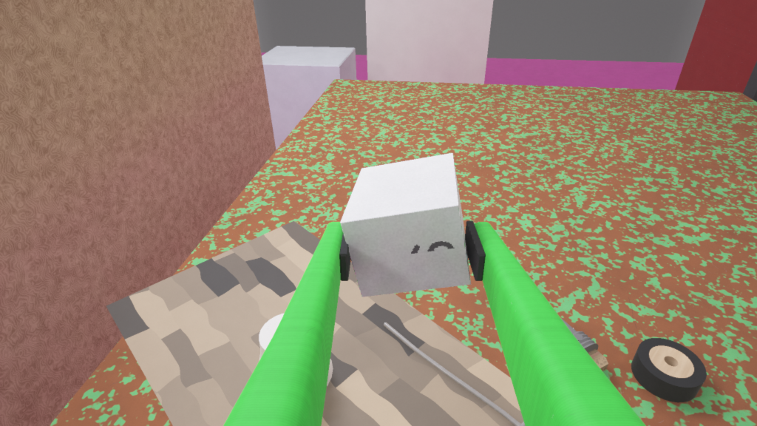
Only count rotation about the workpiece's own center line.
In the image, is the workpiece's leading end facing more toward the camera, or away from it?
Away
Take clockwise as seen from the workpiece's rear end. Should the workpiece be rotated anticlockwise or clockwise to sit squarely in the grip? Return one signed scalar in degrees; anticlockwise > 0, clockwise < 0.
-12
